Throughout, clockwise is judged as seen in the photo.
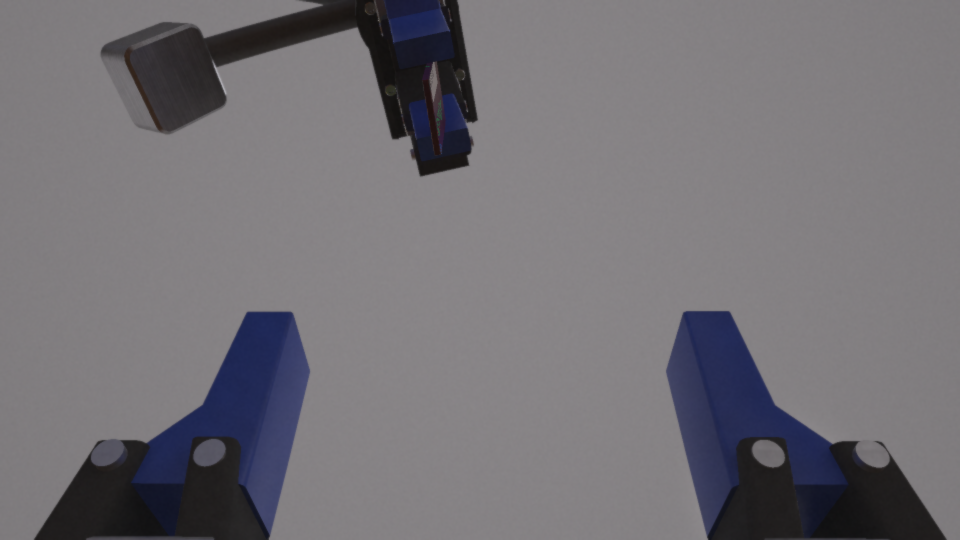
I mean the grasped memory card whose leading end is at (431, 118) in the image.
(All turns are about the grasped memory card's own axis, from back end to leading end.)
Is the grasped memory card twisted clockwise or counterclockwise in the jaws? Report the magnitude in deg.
Clockwise, 2.2 degrees
